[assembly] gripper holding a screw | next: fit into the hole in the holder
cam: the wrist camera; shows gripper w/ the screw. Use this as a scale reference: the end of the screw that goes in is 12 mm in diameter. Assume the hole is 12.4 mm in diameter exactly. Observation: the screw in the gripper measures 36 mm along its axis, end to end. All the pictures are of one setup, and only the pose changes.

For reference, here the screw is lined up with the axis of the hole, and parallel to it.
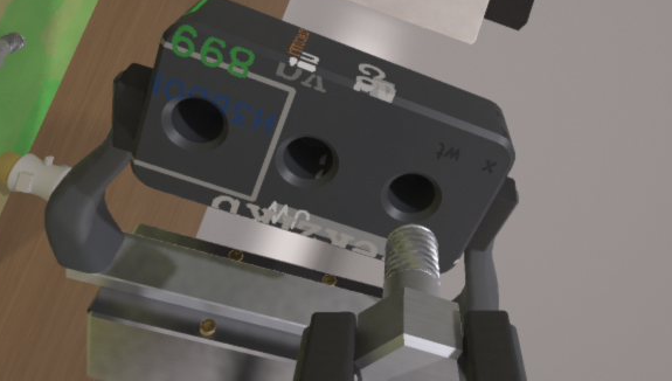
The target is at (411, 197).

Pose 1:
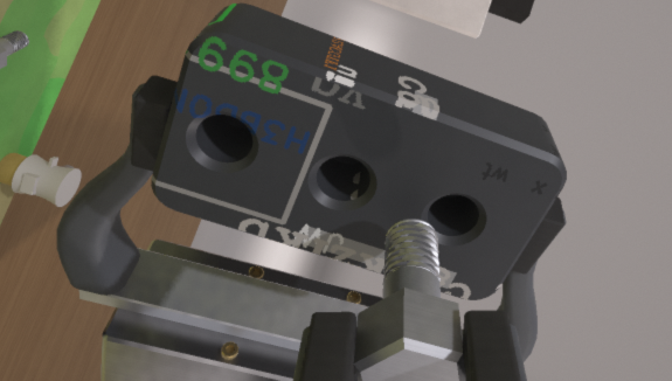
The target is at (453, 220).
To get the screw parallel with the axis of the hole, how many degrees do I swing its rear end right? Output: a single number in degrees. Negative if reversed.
0
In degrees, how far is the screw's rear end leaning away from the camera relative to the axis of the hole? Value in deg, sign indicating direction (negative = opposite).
+3
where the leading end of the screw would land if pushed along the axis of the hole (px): (411, 220)

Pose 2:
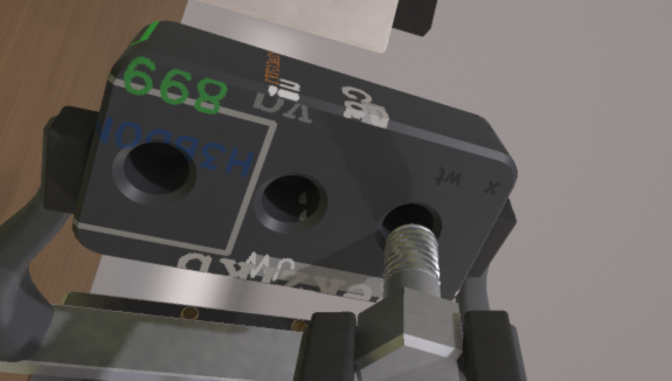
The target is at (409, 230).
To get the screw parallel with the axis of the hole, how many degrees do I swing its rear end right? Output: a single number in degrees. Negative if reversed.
+10
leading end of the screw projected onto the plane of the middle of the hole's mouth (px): (409, 236)
